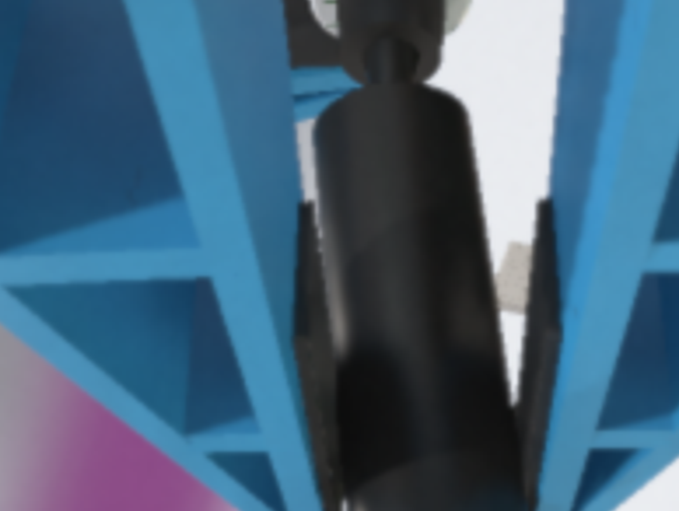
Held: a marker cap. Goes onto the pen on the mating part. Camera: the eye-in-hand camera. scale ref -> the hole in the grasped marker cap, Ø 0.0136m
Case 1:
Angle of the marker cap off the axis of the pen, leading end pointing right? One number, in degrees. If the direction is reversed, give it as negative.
-6
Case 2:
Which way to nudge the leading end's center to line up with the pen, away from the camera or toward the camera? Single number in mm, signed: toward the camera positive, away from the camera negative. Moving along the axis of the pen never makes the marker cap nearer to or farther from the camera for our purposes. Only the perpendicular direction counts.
-1.9
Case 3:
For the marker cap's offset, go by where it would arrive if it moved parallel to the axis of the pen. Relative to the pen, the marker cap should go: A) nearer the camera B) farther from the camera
B
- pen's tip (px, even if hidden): (390, 98)
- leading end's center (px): (391, 127)
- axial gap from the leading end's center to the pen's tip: 5.8 mm
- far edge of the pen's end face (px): (390, 109)
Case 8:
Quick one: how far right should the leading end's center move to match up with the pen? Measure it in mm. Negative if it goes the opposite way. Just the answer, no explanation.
-0.1
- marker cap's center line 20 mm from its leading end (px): (411, 297)
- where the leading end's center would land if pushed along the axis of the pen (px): (391, 86)
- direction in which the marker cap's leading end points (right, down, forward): [-0.11, -0.95, 0.30]
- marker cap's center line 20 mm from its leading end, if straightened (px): (390, 287)
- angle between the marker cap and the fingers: 96°
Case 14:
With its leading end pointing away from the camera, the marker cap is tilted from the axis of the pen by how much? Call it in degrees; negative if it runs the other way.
-6
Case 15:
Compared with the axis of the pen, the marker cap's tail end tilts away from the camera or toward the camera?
away
